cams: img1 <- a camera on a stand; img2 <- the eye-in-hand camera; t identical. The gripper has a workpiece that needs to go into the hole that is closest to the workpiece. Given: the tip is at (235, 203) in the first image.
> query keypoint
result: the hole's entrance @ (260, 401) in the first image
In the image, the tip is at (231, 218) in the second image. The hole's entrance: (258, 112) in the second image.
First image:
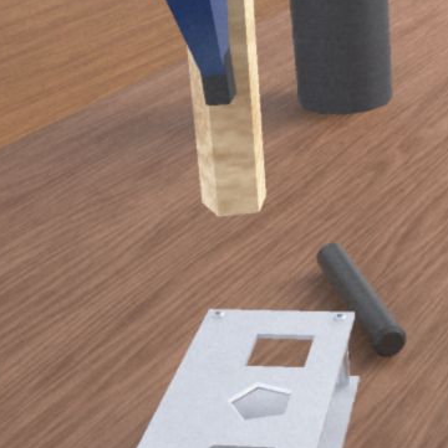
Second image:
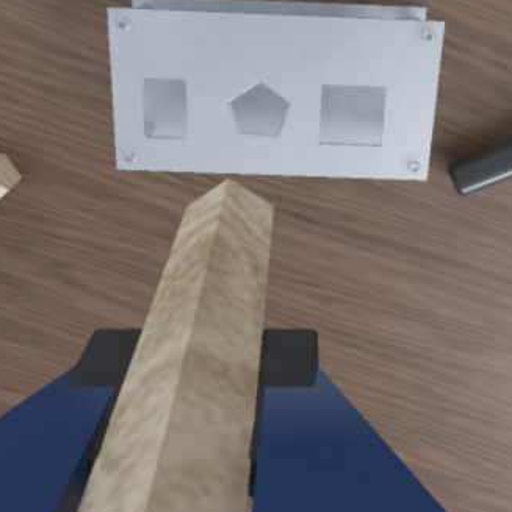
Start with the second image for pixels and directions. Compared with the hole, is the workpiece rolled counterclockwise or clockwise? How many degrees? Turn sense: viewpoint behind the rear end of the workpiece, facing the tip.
counterclockwise, 3 degrees
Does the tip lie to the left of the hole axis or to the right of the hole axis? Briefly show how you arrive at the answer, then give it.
Tip at (231, 218), hole at (258, 112)
Gap along the axis ≈ 81.1 mm
Pushed straight in, it lands at (254, 112)
Its miss has a component of 4.0 px left
Scale that way ≈ 2.64 px/mm
Offset = 4.0 / 2.64 = 1.5 mm
Final answer: left
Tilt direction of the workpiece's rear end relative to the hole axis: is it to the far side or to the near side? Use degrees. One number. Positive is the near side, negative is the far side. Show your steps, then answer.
If it were straight, the workpiece would be seen about 30° from end-on
It's seen about 32° from end-on
Its rear end leans 32 - 30 = 2° to the far side, so its tip points to the near side
Final answer: -2
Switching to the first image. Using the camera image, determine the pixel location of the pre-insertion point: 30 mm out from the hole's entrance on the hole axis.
(252, 332)
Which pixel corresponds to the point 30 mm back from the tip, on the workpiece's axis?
(228, 117)
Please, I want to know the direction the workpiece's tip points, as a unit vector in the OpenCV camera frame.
[0.02, 0.88, 0.48]
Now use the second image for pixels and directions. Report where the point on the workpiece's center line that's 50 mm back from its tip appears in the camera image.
(197, 374)
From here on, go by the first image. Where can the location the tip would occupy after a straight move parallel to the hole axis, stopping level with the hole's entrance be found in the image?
(259, 403)
